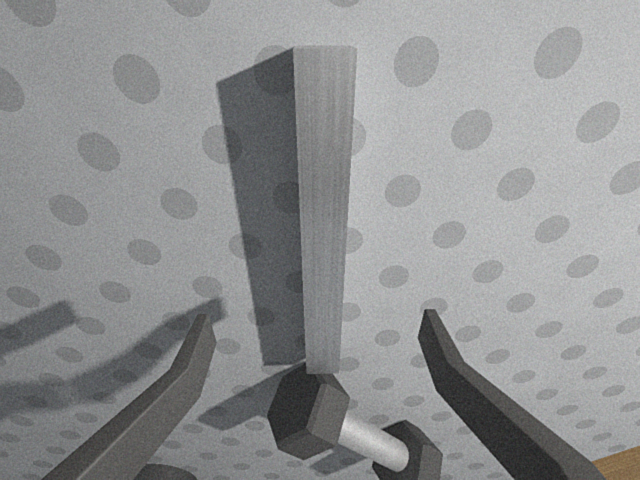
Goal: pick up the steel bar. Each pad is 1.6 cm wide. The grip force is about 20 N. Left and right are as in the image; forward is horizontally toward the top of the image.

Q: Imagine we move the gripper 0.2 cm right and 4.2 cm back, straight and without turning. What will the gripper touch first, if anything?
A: Nothing

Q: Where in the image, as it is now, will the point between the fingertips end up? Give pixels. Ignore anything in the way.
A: (322, 389)

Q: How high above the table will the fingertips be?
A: 7.1 cm

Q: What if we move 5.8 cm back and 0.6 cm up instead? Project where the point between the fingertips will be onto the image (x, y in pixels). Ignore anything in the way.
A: (318, 420)

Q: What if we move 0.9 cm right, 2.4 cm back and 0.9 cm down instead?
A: (337, 347)
